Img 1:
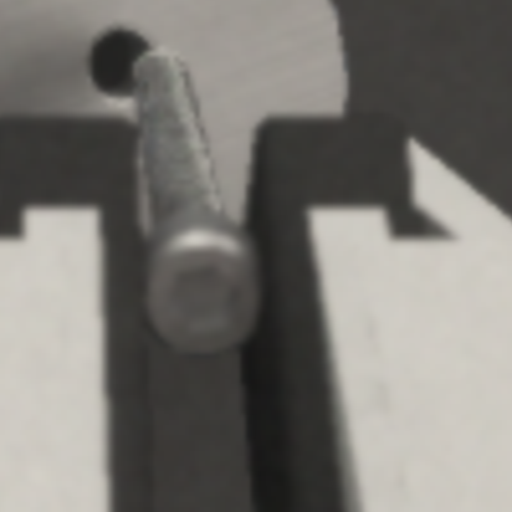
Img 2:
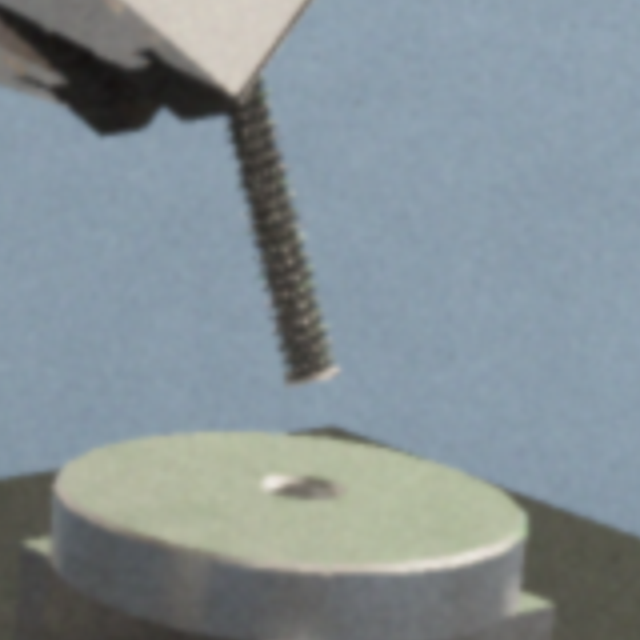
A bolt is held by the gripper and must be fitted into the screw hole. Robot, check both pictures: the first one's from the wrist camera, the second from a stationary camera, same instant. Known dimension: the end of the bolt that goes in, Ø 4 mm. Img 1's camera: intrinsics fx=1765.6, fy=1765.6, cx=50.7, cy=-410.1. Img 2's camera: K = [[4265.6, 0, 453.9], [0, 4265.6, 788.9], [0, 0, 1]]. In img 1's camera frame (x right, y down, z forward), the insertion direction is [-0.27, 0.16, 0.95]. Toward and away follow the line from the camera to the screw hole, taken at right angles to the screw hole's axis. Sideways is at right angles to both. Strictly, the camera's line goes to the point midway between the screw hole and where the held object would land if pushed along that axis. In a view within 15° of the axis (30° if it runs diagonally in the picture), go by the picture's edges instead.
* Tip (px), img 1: [160, 76]
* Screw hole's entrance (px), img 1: [123, 64]
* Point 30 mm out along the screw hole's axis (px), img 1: [295, 119]
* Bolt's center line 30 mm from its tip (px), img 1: [198, 273]
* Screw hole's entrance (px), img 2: [303, 487]
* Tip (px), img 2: [312, 379]
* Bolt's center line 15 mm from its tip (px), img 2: [258, 156]
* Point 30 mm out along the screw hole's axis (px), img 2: [337, 38]
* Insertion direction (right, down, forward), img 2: [-0.08, 0.94, 0.34]
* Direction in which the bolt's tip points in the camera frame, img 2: [0.23, 0.95, 0.19]
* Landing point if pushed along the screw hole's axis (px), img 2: [304, 488]
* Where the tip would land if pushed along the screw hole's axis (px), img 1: [125, 64]
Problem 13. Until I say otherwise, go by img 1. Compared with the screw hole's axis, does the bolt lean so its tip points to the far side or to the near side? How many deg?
Far side, 11°
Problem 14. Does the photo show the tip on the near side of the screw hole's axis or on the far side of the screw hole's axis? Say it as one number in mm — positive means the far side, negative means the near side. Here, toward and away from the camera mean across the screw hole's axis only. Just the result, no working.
0.2
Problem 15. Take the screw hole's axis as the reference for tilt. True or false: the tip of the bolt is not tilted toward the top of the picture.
False
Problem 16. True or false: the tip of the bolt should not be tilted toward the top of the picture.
True
